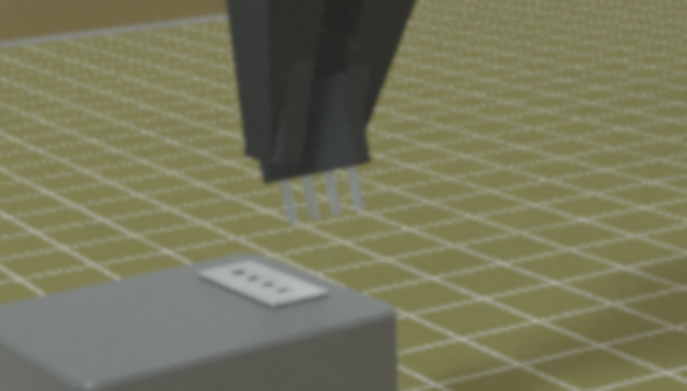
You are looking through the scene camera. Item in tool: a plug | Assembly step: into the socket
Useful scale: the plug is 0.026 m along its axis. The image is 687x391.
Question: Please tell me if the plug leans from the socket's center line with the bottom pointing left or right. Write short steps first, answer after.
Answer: Bottom at [326, 215]
10 mm back along its center line: [315, 165]
If it were straight, that would be at [324, 165]
The difference has a component of 8.4 px left
At about 5.16 px/mm, that's 8.4 / 5.16 = 1.6 mm
Its top leans asin(1.6 / 10) = 9° that way, so its bottom points right
Answer: Right
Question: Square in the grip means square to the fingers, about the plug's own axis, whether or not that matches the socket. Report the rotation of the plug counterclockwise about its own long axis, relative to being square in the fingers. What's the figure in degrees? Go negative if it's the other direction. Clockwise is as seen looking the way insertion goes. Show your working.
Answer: Across its bottom, its midline runs from [289, 222] to [363, 208]
Square in the fingers, that would run from [296, 220] to [356, 210]
So it's rolled about 15° counterclockwise
Answer: 15
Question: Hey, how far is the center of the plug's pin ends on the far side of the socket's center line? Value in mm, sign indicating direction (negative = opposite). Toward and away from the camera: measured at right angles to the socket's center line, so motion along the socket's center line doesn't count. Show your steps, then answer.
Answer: Bottom at [326, 215], socket at [261, 280]
Gap along the axis ≈ 10.6 mm
Pushed straight in, it lands at [328, 268]
Its miss has a component of 10.0 px farther from the camera
Scale that way ≈ 1.45 px/mm
Offset = 10.0 / 1.45 = 6.9 mm
Answer: 6.9
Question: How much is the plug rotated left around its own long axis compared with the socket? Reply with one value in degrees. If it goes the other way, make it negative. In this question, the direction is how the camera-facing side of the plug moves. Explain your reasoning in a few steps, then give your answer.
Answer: Across its bottom, its midline runs from [289, 222] to [363, 208]
Matched to the socket, that would run from [303, 219] to [349, 212]
So it's rolled about 27° right
Answer: -27
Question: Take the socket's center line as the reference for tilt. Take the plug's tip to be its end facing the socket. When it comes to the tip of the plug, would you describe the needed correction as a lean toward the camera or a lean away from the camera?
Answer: Away
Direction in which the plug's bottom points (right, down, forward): [0.21, 0.98, 0.01]
